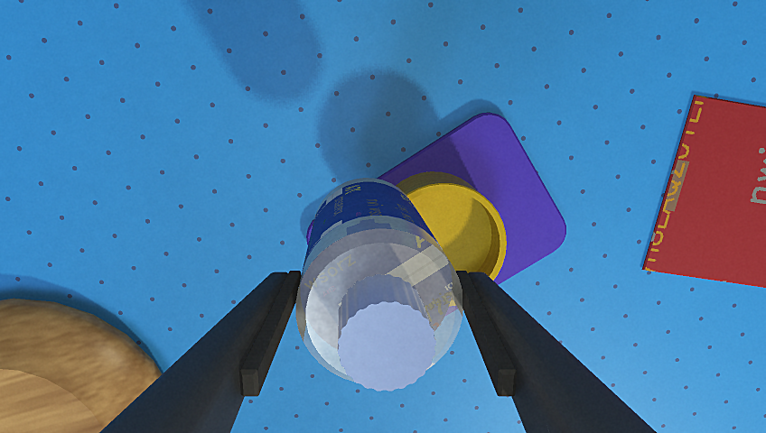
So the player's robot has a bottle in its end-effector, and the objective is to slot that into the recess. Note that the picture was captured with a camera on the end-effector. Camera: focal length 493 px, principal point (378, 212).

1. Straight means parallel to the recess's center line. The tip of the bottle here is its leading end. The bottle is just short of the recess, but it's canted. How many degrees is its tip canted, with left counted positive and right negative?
+2°
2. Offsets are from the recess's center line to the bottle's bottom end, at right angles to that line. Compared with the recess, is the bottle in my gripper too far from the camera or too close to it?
It's too close to the camera.
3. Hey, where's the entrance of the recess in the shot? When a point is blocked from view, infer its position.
(442, 247)
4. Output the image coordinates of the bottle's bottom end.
(366, 228)
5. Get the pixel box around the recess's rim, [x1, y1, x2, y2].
[384, 190, 499, 301]
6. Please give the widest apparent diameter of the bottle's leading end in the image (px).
91 px
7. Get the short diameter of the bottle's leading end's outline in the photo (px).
87 px
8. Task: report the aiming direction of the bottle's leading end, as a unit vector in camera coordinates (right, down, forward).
[-0.07, -0.23, 0.97]
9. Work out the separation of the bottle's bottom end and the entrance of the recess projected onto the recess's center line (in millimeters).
10.7 mm
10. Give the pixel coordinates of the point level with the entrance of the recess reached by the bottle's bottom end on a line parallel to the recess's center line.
(366, 219)
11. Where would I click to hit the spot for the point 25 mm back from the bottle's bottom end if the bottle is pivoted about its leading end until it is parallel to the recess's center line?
(366, 254)
